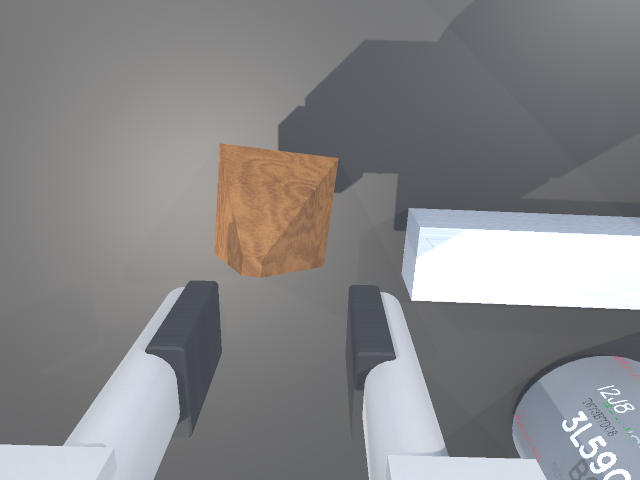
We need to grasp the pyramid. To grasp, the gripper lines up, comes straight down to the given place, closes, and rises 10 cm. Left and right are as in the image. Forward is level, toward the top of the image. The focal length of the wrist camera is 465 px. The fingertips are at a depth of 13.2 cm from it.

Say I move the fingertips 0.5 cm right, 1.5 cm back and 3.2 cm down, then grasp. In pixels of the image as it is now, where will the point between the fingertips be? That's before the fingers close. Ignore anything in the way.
(307, 312)

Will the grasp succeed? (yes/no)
no

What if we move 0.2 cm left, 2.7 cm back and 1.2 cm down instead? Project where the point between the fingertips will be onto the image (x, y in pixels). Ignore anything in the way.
(282, 375)

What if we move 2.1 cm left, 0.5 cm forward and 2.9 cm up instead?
(176, 364)

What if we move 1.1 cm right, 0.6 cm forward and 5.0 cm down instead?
(324, 238)

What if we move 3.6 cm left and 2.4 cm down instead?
(182, 283)

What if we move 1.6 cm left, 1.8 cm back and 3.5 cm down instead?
(249, 315)

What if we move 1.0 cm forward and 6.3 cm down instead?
(296, 219)

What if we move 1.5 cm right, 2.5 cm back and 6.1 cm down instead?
(332, 300)

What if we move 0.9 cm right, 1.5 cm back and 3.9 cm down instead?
(317, 301)
